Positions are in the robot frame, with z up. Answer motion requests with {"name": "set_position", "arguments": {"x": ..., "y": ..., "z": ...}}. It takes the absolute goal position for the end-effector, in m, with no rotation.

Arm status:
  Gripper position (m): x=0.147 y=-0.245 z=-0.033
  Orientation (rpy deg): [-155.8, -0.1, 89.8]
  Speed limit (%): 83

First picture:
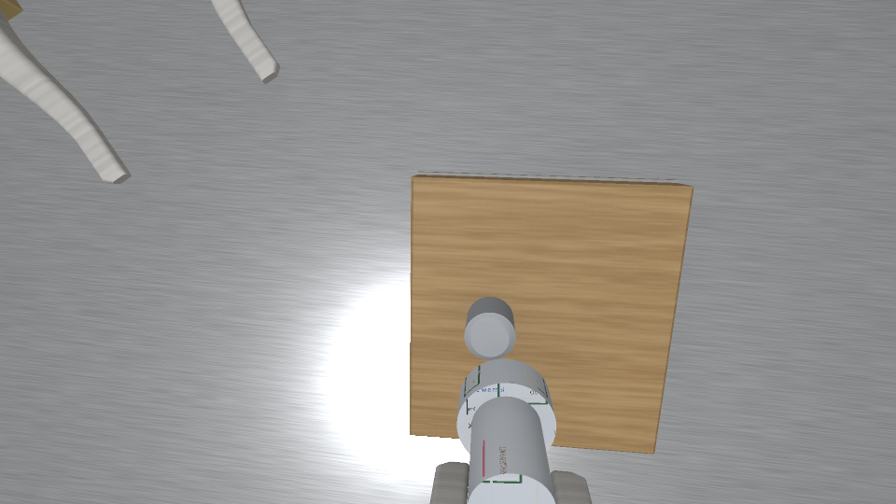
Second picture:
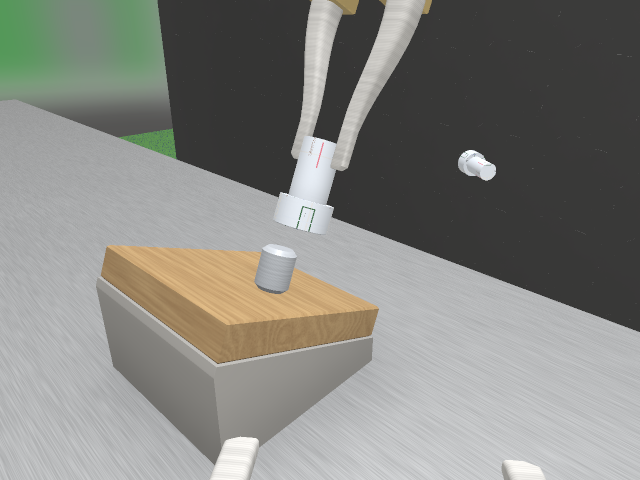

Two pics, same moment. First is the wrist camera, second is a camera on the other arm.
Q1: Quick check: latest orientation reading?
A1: [-155.8, -0.1, 89.8]

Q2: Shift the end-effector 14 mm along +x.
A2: {"name": "set_position", "arguments": {"x": 0.161, "y": -0.245, "z": -0.033}}
